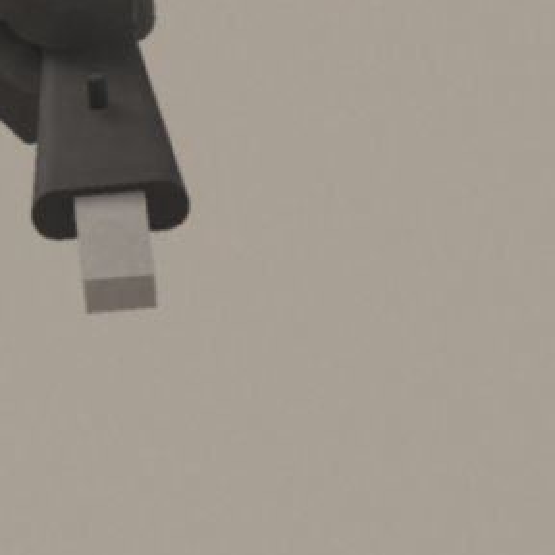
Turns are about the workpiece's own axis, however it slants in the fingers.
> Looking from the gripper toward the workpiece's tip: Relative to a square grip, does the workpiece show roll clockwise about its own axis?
Yes
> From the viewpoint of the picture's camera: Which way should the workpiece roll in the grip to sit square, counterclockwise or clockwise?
Clockwise
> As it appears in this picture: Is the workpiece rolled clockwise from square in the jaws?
No
